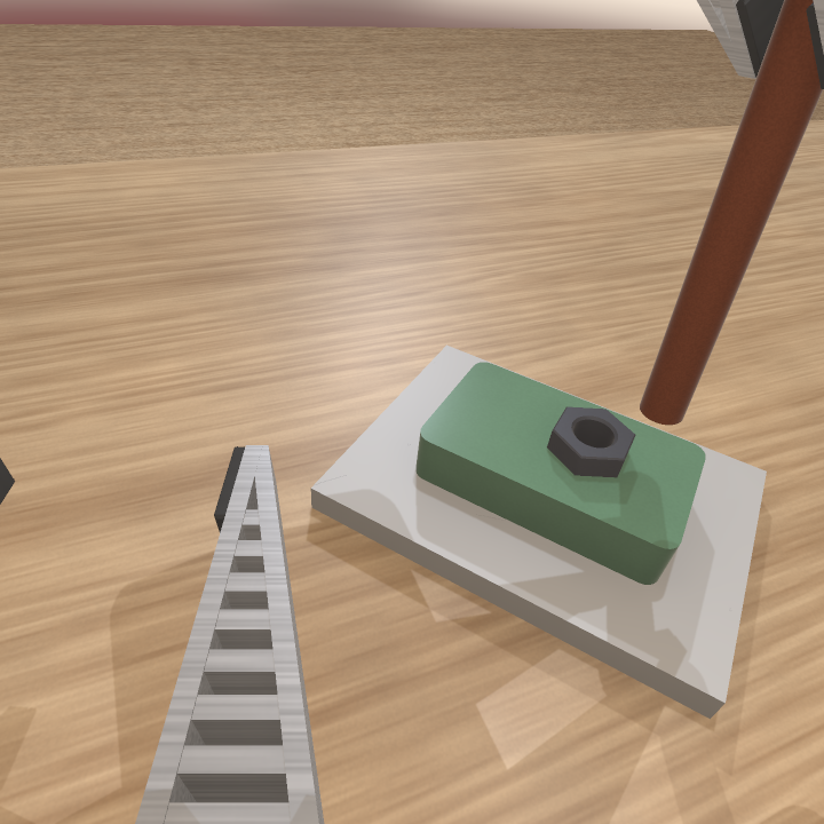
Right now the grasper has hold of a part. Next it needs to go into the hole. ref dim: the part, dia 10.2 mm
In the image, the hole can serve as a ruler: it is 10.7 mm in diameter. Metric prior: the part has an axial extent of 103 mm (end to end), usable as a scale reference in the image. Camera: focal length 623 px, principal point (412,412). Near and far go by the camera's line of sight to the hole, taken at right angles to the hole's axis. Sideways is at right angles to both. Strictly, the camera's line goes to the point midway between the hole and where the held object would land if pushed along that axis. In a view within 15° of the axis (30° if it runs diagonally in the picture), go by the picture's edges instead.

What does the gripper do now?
Swing the part's back end 3° right, pivoting on its tip. Move the part 12.6 mm left. Then slide it straight in.
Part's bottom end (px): (661,410)
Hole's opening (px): (594,431)
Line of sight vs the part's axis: 54°
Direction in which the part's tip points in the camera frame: [-0.04, 0.76, 0.65]
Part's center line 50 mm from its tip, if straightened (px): (756,209)
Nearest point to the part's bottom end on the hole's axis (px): (610,391)
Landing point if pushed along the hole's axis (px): (642,450)
